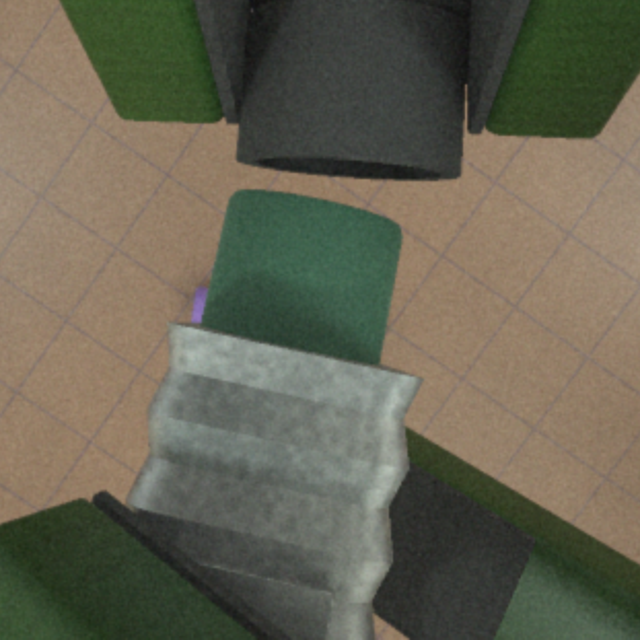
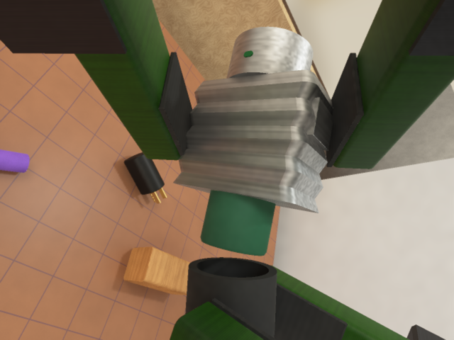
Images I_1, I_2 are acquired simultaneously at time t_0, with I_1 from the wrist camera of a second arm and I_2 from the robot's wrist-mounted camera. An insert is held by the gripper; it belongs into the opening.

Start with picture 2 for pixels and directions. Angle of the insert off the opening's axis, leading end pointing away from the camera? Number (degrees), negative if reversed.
-3

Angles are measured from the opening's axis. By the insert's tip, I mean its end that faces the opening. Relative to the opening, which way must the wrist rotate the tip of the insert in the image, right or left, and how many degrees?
Right, 9 degrees

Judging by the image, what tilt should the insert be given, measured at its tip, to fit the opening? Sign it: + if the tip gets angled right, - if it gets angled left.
9°

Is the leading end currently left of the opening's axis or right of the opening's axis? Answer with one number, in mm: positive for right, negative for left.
-0.3

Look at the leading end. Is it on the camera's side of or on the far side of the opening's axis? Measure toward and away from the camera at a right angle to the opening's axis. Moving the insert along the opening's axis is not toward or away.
far side

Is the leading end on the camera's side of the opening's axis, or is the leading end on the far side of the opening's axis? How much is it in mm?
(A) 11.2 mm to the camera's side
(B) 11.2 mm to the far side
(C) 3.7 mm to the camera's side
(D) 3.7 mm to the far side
D
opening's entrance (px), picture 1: [346, 169]
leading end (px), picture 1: [316, 210]
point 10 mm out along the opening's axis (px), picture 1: [340, 258]
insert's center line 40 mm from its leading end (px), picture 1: [240, 579]
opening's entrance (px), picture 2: [232, 267]
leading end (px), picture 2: [232, 247]
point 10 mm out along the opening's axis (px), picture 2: [234, 231]
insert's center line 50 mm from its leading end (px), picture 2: [264, 92]
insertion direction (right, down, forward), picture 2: [-0.06, 1.00, -0.08]
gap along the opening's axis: 4.9 mm
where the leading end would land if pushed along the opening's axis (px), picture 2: [231, 263]
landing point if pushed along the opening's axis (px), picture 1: [319, 168]
